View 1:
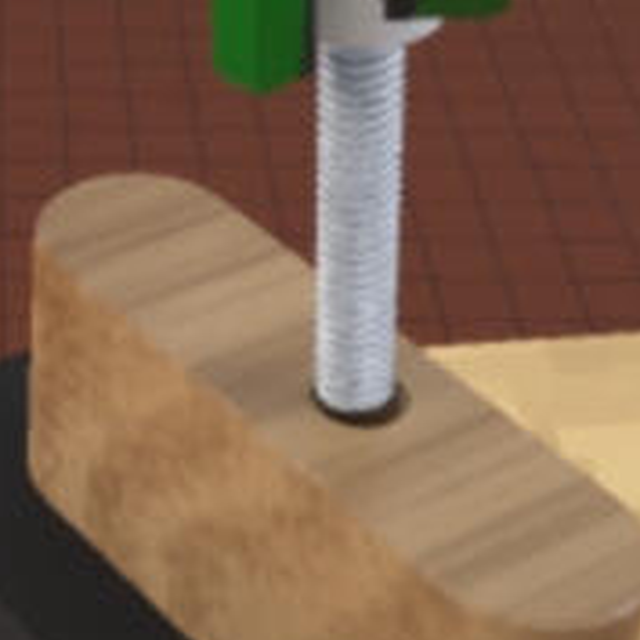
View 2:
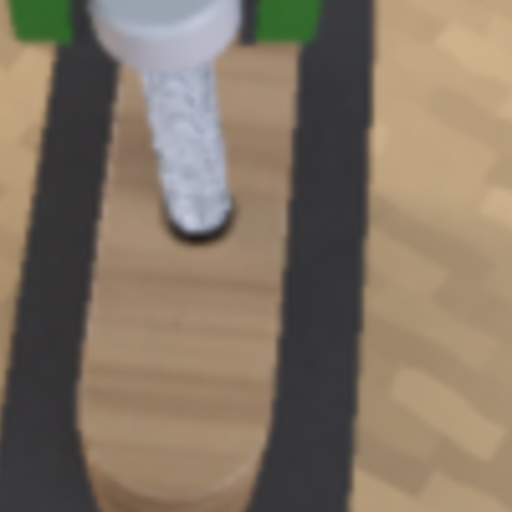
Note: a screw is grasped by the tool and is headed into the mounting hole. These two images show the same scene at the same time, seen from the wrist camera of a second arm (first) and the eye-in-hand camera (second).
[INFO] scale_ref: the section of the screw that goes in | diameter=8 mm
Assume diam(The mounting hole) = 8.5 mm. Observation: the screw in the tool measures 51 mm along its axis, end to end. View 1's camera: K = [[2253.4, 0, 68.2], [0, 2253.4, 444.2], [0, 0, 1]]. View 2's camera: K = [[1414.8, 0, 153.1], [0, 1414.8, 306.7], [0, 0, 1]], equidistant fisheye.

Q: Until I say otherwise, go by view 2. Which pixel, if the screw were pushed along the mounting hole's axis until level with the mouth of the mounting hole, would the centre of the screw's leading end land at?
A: (198, 205)

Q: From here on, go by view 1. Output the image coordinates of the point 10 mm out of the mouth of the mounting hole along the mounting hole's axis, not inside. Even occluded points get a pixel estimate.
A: (371, 318)

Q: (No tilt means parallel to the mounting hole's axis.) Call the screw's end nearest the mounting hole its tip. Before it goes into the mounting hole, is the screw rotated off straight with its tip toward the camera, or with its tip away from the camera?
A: It's rotated with its tip away from the camera.

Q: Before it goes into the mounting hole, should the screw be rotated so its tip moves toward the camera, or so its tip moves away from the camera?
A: It should be rotated so its tip moves toward the camera.

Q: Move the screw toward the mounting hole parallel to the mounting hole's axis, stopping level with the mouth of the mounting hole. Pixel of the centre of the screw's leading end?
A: (353, 392)

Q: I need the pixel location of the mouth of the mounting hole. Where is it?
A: (360, 397)

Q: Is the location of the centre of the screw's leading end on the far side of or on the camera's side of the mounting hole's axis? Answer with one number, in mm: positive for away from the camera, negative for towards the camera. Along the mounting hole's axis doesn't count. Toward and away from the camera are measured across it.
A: 0.6

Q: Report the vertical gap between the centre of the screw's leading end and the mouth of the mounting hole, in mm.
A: 0.5 mm

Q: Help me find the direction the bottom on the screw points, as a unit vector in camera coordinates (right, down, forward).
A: [0.07, 0.76, 0.65]

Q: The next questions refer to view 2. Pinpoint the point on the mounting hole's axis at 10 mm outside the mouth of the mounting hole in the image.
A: (199, 179)

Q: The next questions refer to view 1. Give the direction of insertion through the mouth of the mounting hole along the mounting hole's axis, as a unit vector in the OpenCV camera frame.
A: [-0.03, 0.78, 0.62]

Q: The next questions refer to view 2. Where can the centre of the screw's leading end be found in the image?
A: (198, 204)

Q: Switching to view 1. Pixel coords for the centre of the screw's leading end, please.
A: (354, 388)

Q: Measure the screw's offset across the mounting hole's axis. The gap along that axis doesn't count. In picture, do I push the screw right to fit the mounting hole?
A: Yes

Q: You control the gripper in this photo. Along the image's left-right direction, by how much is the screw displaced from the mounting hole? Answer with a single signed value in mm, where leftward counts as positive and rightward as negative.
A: +0.7 mm

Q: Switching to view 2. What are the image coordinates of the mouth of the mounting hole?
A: (197, 212)

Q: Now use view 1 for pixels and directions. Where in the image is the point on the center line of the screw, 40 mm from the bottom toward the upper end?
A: (361, 49)
